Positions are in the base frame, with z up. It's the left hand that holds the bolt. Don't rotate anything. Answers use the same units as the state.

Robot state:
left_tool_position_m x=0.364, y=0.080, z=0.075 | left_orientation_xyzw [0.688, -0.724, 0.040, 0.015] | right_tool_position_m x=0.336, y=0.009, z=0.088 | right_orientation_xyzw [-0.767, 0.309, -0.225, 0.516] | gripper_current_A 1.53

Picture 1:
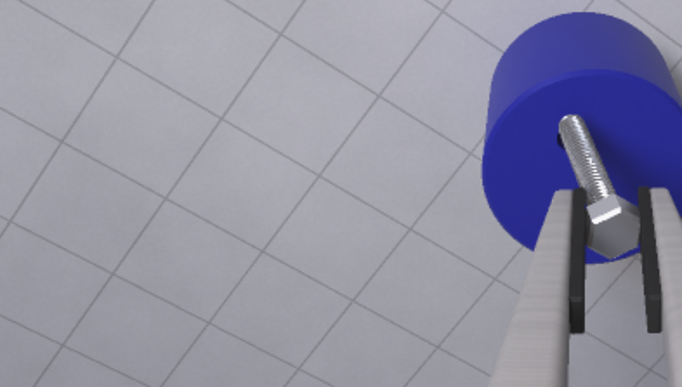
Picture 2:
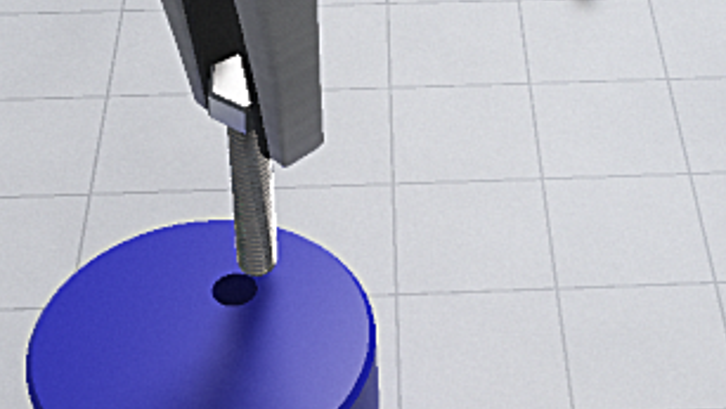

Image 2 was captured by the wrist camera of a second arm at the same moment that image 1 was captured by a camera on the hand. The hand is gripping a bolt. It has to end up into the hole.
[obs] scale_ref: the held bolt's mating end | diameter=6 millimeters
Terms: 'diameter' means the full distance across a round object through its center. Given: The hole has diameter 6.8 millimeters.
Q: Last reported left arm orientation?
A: [0.688, -0.724, 0.040, 0.015]

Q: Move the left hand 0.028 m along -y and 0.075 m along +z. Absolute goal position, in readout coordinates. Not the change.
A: x=0.364, y=0.052, z=0.150
